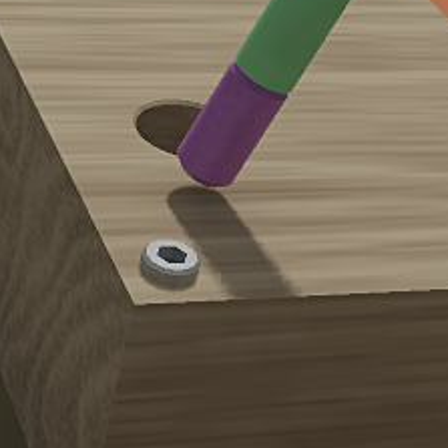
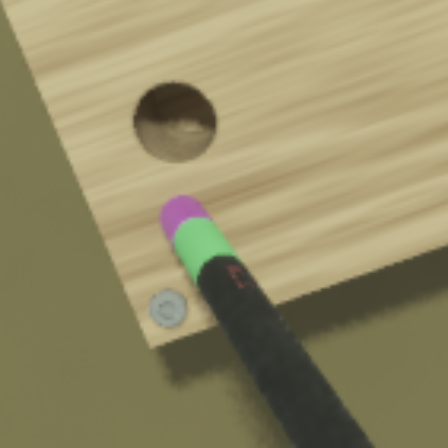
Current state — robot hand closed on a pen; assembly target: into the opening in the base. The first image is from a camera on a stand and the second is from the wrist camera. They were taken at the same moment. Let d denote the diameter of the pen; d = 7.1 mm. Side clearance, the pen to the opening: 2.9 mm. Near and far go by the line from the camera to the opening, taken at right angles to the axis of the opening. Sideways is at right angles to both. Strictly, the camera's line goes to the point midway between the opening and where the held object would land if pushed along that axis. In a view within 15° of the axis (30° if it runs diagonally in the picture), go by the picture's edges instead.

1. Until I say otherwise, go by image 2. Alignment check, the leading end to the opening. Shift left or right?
left
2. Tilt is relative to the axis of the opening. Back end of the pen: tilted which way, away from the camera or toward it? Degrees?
Toward the camera, 9.4°
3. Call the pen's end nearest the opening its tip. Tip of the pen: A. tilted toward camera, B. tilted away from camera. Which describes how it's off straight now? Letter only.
B
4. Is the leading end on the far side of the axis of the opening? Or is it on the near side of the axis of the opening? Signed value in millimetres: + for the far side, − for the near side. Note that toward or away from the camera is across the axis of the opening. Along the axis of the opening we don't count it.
11.9
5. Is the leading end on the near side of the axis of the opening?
no
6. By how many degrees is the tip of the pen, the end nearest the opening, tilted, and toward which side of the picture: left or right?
15.0° to the left
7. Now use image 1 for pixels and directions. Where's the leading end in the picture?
(200, 172)
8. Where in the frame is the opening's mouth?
(189, 128)
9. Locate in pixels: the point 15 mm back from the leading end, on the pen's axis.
(268, 65)
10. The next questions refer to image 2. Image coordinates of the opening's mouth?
(174, 124)
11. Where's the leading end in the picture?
(181, 215)
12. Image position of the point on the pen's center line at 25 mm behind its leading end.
(211, 261)
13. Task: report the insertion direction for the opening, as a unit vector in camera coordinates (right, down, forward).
[-0.04, -0.26, 0.97]
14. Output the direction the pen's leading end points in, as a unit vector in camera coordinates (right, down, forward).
[-0.34, -0.23, 0.91]
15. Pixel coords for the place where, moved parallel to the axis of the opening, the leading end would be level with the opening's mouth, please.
(183, 210)
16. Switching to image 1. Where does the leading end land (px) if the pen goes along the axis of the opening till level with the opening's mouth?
(196, 192)
